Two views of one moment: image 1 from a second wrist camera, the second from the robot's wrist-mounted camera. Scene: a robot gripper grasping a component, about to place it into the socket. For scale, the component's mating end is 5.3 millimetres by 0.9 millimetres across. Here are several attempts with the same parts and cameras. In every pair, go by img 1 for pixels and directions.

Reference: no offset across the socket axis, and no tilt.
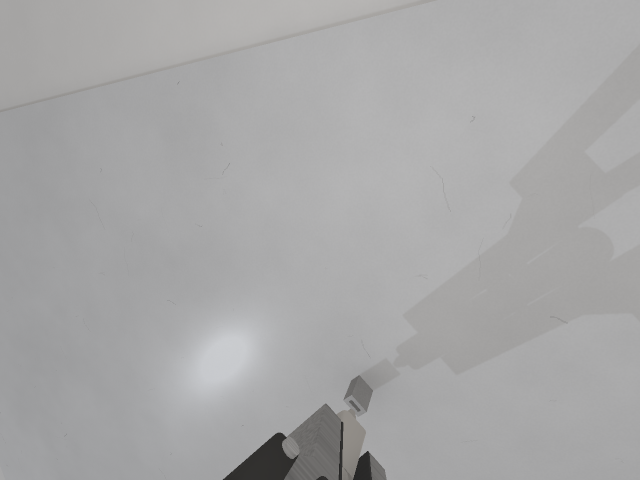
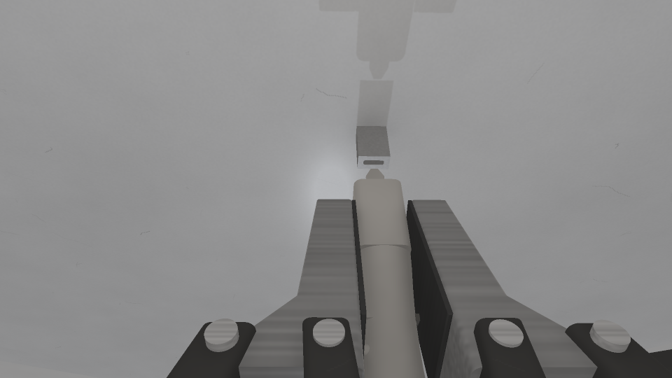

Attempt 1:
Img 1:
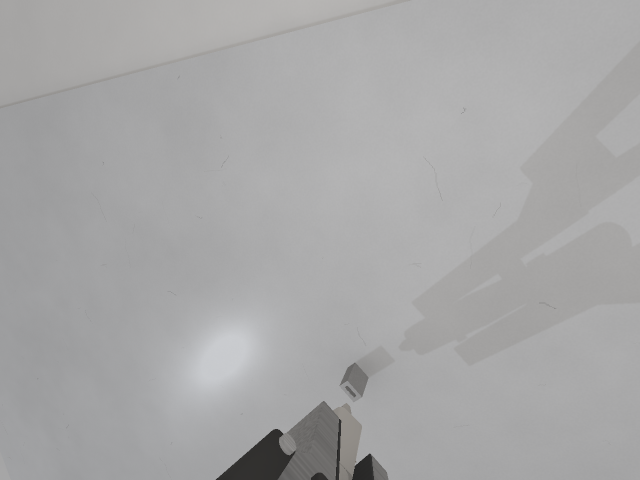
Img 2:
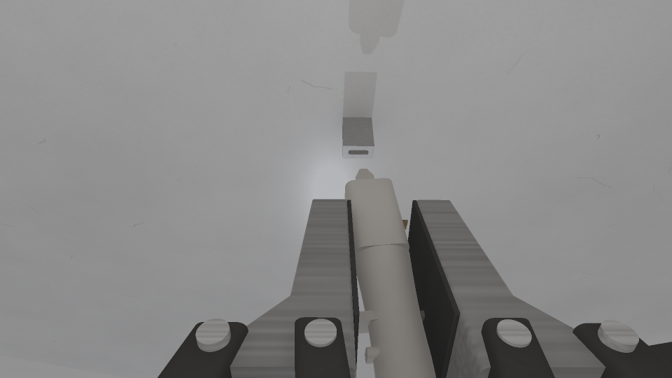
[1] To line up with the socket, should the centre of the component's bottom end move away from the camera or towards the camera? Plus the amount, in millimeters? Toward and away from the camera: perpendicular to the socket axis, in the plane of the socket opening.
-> 1 mm towards
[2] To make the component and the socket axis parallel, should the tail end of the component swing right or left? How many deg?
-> 5 degrees left
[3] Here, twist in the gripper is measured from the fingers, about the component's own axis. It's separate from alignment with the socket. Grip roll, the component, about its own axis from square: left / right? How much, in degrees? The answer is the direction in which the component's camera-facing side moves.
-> 0 degrees
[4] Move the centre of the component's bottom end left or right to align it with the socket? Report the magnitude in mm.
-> 1 mm left

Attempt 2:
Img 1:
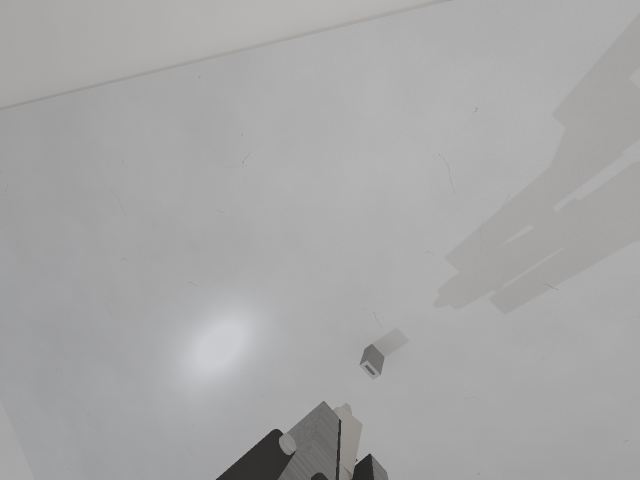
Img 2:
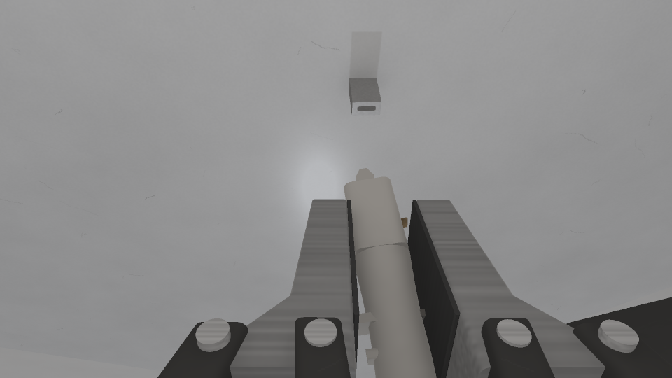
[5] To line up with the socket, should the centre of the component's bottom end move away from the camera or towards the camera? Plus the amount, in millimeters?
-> 2 mm towards
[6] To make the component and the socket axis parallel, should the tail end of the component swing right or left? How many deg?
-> 2 degrees left
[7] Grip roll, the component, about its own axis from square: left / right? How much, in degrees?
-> 7 degrees left
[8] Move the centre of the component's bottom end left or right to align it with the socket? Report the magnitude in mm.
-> 5 mm right

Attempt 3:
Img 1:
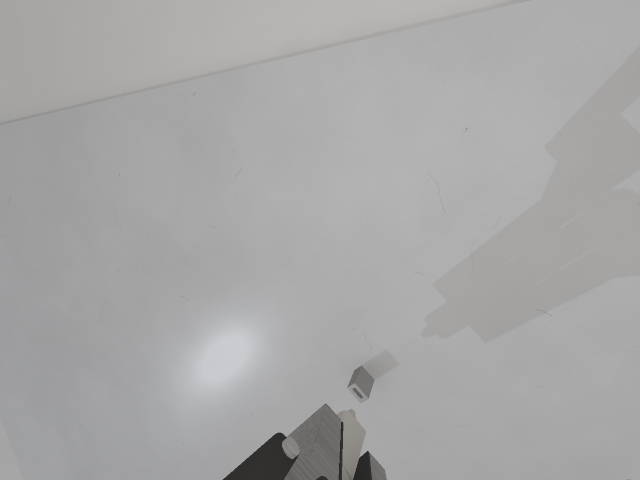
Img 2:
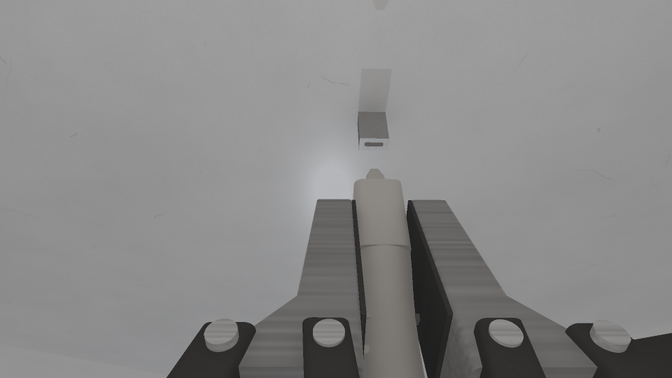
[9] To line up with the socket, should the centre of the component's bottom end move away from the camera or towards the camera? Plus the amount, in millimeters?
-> 3 mm away
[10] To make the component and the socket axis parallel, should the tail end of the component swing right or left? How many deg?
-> 0 degrees
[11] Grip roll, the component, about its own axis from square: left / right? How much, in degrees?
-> 0 degrees
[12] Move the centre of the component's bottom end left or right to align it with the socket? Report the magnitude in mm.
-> 1 mm left
